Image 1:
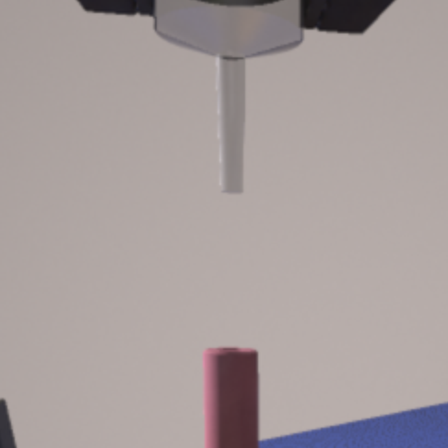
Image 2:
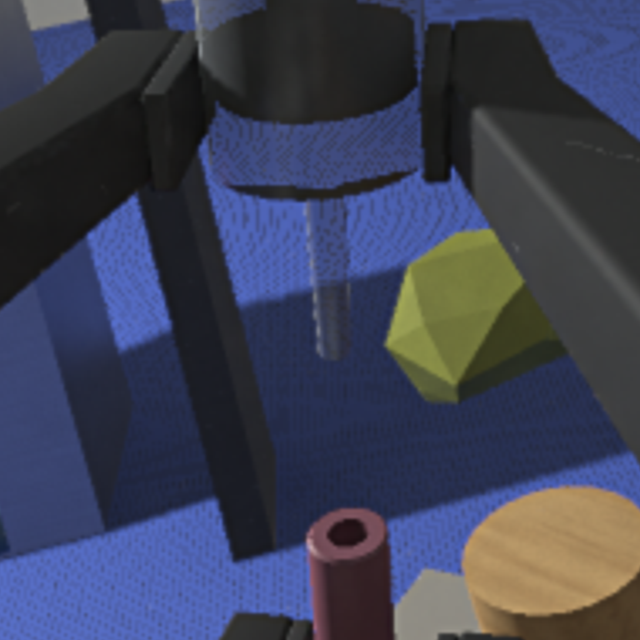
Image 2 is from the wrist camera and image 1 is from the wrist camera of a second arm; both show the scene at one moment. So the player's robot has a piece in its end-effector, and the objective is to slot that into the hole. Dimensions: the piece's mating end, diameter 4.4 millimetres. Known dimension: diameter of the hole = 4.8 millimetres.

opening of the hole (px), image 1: (230,349)
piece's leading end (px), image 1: (232,191)
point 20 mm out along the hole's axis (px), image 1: (229,227)
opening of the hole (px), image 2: (348,532)
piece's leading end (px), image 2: (335,351)
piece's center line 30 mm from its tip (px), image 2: (317,88)
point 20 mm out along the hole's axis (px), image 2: (337,379)
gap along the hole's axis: 25 mm
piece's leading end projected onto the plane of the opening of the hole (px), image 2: (349,549)
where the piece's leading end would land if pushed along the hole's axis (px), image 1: (233,351)

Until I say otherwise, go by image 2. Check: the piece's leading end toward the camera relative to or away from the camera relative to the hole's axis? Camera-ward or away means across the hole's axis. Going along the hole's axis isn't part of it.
toward

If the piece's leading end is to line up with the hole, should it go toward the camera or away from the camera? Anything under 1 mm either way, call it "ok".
away
